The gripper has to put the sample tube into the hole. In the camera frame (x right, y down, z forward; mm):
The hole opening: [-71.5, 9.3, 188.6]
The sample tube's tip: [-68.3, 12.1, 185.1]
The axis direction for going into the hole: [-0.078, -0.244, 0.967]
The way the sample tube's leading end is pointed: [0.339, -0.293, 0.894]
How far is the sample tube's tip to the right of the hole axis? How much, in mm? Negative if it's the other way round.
+3

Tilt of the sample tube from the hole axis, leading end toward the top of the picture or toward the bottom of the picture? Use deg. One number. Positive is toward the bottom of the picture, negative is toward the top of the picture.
-4

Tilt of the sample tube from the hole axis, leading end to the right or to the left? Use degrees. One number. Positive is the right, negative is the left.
+24

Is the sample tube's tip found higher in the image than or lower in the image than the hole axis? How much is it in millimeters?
Lower, 2 mm
